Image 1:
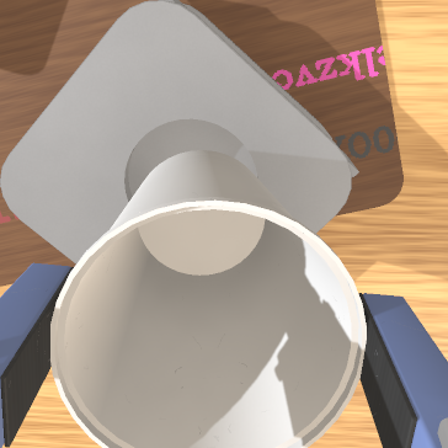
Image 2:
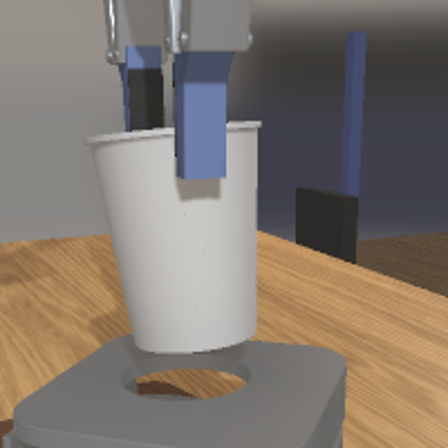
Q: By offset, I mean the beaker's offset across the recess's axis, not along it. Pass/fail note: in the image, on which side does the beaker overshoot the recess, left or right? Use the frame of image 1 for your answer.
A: Right

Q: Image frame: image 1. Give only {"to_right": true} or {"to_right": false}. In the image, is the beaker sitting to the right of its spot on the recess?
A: {"to_right": true}

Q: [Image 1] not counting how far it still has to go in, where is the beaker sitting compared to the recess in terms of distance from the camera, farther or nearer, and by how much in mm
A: farther, 5.3 mm

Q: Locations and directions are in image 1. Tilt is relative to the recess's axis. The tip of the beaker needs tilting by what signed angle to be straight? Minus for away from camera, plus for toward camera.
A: +4°

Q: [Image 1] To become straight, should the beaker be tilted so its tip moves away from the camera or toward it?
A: It should be tilted so its tip moves toward the camera.

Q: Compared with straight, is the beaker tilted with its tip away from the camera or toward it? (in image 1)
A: It's tilted with its tip away from the camera.

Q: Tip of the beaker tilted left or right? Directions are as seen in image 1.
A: Left

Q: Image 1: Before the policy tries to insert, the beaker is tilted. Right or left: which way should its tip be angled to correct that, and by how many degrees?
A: Right, 5 degrees

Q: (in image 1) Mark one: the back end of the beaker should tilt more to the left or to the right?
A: left
